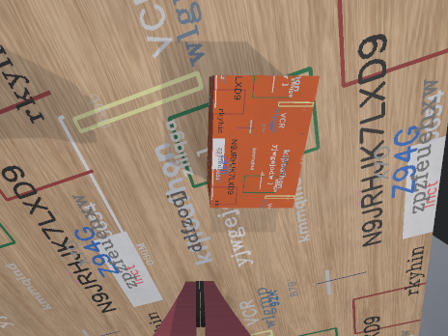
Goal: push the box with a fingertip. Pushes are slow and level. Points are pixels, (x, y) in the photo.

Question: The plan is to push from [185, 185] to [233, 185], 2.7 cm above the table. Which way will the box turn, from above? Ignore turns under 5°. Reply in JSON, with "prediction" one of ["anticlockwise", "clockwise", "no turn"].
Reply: {"prediction": "anticlockwise"}
